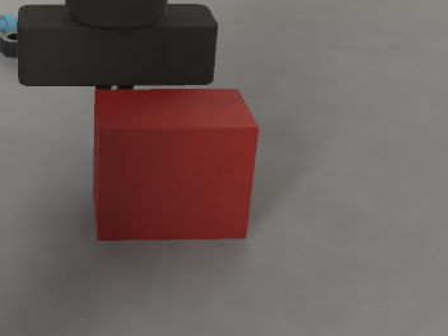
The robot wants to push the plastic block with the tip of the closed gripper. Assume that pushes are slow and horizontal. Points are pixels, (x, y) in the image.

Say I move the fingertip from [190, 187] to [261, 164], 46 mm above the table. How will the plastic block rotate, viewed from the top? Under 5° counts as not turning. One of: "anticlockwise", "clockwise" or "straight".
anticlockwise
